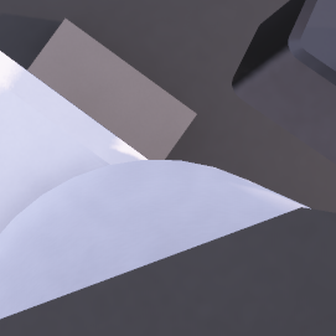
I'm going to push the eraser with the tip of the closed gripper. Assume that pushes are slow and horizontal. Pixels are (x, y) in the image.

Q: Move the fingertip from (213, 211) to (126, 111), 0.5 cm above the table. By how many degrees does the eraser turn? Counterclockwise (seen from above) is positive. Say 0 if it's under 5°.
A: 0
